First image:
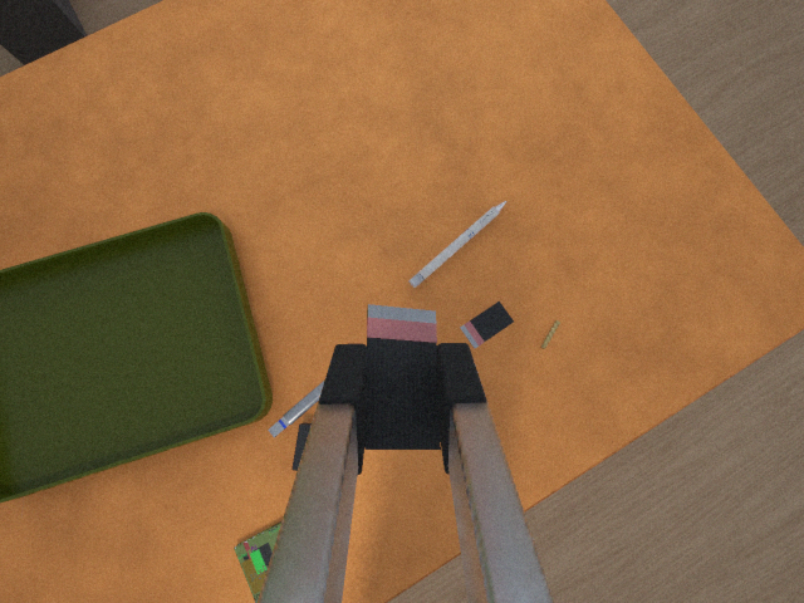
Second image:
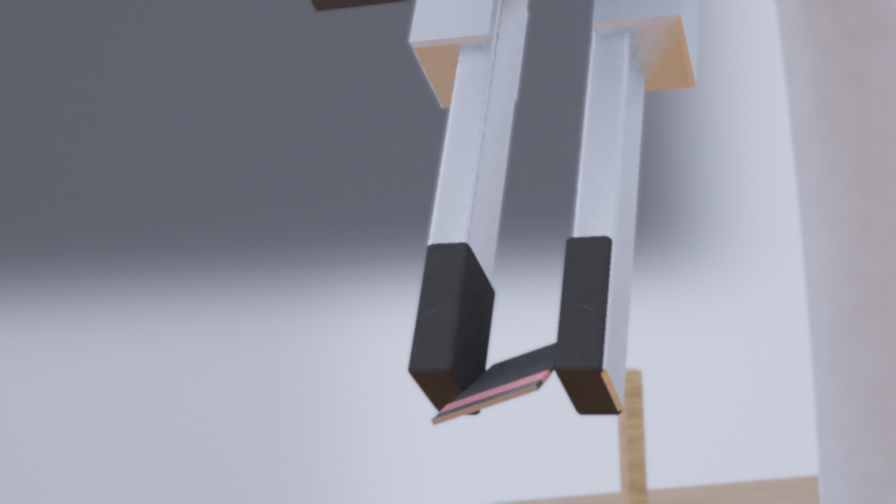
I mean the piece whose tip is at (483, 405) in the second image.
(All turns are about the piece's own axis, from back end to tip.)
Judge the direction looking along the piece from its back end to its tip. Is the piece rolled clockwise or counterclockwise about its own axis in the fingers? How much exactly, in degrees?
clockwise, 18°

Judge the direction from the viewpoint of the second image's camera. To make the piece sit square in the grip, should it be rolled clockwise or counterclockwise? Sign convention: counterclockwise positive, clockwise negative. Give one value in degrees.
-18
